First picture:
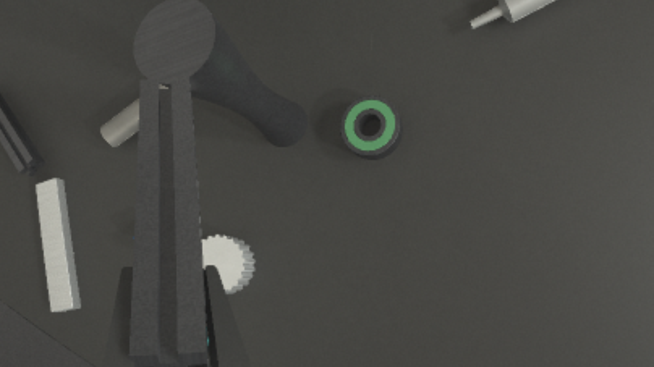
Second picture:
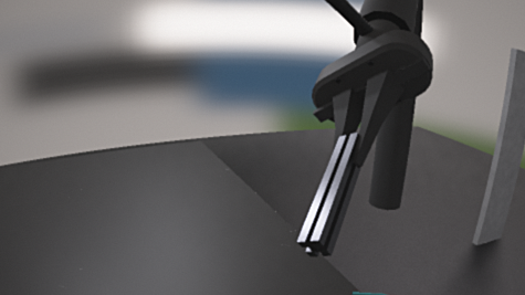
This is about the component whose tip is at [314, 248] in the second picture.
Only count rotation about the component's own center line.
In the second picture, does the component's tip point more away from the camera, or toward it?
Toward
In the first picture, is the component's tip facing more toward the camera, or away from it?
Away
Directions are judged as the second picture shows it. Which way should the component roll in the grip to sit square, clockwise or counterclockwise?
Counterclockwise
